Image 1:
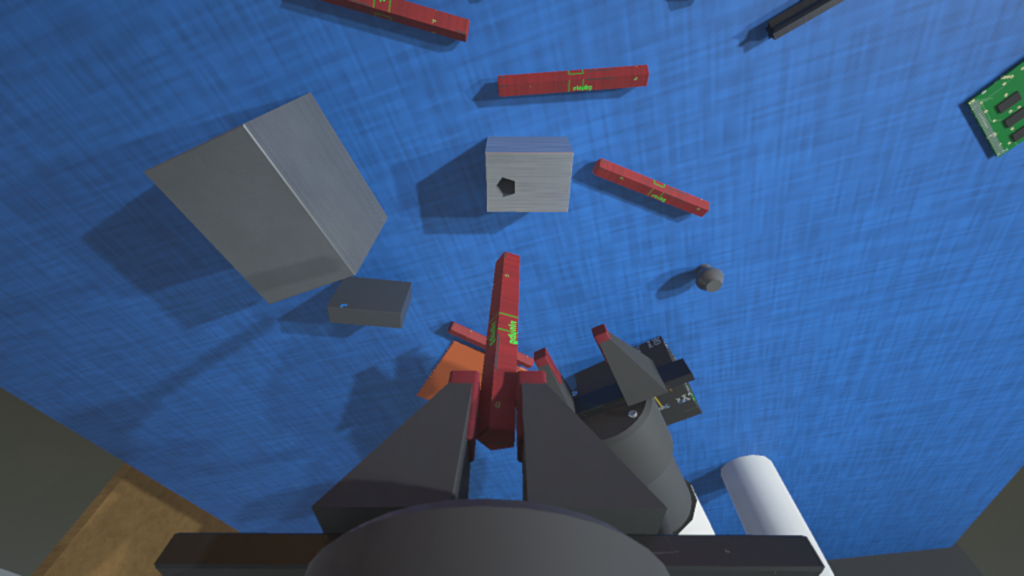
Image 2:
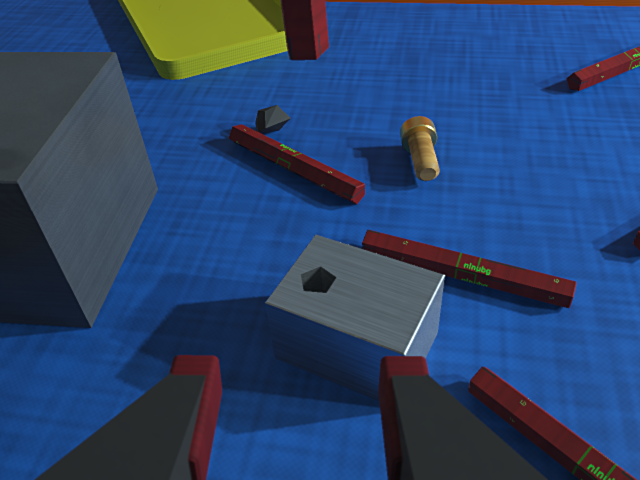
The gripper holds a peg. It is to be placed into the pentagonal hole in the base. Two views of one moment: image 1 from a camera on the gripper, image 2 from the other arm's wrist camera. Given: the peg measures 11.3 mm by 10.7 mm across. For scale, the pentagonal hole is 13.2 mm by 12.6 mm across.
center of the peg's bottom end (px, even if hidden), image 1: [509, 261]
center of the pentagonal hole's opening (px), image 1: [505, 187]
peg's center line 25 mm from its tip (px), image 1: [506, 296]
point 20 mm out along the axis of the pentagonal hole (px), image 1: [505, 200]
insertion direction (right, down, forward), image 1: [0.00, -0.60, 0.80]
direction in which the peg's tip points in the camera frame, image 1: [0.04, -0.60, 0.80]
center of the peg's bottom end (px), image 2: [306, 52]
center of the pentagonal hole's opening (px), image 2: [317, 280]
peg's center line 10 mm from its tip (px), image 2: [302, 14]
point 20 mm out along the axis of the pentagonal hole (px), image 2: [314, 240]
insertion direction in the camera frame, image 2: [0.06, 0.72, 0.69]
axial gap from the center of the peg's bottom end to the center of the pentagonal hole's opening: 87.7 mm
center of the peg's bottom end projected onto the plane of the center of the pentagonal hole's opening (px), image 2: [324, 280]
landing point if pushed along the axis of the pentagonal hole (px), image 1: [509, 186]
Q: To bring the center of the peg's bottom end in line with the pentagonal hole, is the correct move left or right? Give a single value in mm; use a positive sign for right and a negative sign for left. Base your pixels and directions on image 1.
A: -2.3
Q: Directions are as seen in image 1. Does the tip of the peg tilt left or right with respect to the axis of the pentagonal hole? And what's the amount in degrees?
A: 1.9 degrees right
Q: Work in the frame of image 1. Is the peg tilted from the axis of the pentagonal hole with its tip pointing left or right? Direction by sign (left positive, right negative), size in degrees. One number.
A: -1.9
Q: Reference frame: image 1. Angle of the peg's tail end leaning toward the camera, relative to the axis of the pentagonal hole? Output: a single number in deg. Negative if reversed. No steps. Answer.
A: -0.2
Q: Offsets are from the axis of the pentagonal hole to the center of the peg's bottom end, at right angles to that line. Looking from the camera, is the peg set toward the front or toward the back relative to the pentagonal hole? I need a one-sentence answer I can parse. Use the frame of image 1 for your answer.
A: It is set toward the front.
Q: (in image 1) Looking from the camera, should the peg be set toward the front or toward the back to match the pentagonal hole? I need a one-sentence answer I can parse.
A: It should be set toward the back.
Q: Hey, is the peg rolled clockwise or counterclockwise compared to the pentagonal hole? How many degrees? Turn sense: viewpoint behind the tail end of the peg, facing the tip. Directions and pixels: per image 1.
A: 0.1 degrees clockwise
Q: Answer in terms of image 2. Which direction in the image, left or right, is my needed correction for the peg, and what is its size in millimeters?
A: Left, 2.5 mm
